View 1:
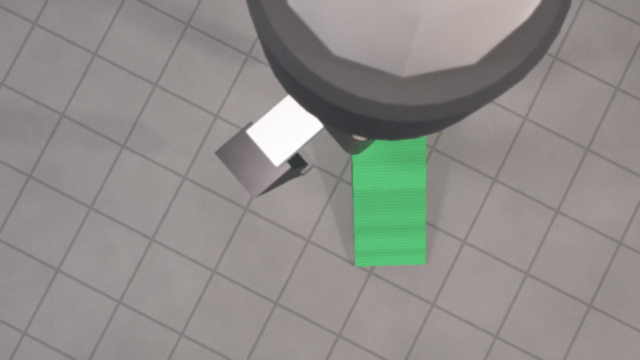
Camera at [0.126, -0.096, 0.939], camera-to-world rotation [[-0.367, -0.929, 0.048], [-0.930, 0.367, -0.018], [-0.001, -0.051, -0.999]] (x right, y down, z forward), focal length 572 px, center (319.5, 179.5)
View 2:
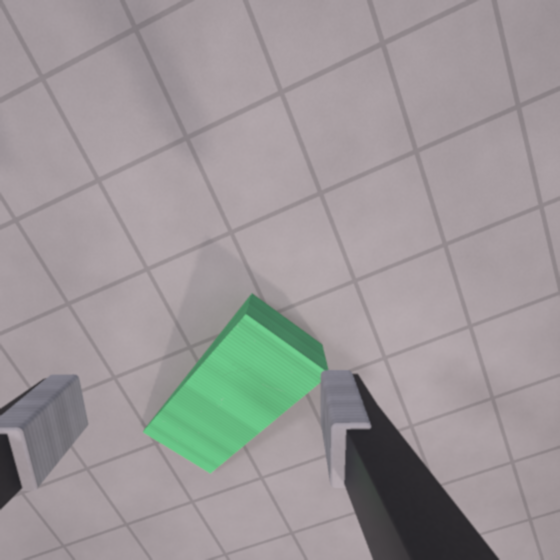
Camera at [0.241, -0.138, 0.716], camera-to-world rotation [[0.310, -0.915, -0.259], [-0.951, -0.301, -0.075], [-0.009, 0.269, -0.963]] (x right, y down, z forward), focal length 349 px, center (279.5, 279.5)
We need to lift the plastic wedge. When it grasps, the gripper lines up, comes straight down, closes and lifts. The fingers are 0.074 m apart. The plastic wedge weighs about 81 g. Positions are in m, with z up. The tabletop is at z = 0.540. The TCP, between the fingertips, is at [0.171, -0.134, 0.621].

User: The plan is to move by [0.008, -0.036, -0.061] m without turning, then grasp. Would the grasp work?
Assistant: No.

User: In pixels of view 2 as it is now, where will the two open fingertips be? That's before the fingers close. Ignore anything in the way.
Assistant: [230, 331] and [383, 329]

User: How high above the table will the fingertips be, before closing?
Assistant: 0.020 m

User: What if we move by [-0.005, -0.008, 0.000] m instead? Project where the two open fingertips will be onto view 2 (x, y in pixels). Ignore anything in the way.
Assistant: [106, 419] and [337, 416]

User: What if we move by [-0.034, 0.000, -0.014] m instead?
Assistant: [90, 451] and [285, 449]

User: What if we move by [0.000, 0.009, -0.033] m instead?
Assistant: [107, 345] and [290, 342]

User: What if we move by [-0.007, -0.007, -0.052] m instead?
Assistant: [157, 350] and [317, 347]

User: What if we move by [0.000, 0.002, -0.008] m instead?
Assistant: [92, 384] and [312, 380]

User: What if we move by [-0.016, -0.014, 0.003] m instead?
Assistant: [116, 458] and [346, 455]
